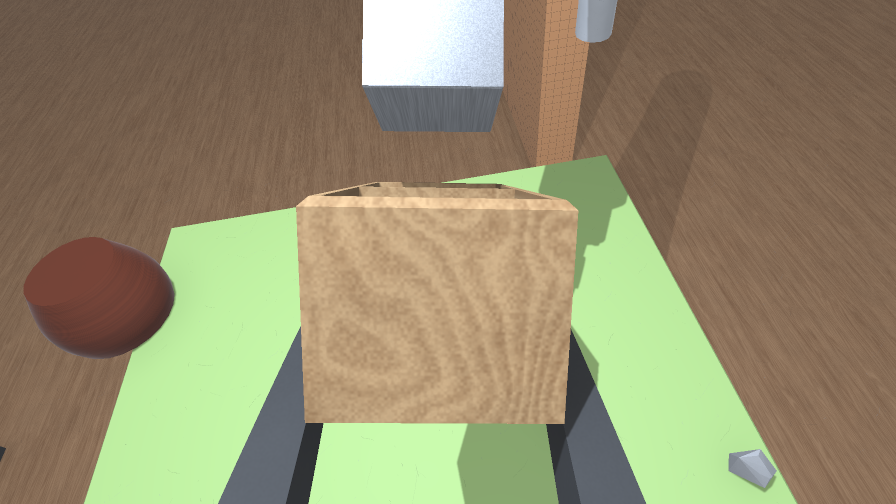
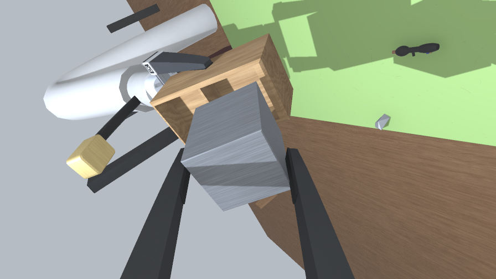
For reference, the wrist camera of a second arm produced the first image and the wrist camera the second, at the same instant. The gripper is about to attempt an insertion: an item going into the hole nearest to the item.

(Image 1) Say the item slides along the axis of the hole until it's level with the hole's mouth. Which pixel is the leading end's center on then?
(433, 184)

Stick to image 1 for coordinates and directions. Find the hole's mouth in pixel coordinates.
(437, 185)

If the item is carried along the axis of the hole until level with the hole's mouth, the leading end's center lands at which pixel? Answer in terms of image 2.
(247, 100)

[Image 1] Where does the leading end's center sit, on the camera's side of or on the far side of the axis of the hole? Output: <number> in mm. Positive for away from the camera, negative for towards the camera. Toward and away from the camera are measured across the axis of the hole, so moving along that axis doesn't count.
+7.2

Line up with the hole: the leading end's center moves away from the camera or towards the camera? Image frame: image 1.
Towards

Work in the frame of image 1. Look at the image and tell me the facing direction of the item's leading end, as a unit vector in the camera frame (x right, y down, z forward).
[-0.01, 1.00, -0.06]

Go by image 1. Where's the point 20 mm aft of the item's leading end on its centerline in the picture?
(435, 62)

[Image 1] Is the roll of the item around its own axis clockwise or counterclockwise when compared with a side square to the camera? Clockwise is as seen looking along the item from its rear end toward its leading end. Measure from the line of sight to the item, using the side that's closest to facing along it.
Clockwise

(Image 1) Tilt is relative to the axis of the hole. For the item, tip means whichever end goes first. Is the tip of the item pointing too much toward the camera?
Yes

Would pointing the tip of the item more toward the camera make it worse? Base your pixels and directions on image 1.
Yes

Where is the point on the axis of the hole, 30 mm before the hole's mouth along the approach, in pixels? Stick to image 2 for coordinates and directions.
(232, 126)

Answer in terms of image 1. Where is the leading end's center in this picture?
(434, 112)

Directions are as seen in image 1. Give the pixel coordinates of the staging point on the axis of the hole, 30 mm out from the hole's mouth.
(438, 103)

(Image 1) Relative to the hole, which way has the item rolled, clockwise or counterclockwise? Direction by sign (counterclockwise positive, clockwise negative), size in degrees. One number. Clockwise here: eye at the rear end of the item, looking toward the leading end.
-1

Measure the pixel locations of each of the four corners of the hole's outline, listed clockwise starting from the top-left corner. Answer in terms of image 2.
(199, 88), (253, 67), (279, 118), (229, 132)

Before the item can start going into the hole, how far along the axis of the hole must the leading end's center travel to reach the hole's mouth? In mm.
27.4 mm

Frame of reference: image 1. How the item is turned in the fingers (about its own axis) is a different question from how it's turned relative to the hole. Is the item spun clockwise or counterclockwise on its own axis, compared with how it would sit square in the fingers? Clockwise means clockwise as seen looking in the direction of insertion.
Counterclockwise

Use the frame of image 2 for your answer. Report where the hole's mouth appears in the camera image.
(240, 103)

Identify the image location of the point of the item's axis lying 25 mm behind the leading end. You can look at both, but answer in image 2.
(240, 141)

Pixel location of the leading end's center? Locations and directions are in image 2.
(240, 120)
